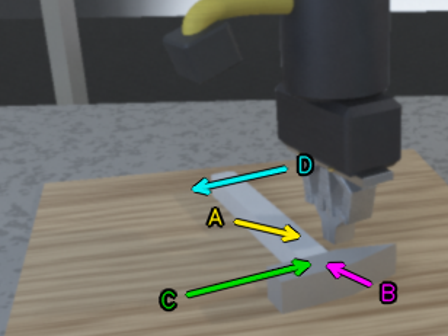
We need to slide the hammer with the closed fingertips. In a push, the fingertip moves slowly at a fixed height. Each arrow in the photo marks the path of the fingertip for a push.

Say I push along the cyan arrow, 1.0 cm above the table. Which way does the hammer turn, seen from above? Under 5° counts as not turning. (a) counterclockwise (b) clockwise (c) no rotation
a
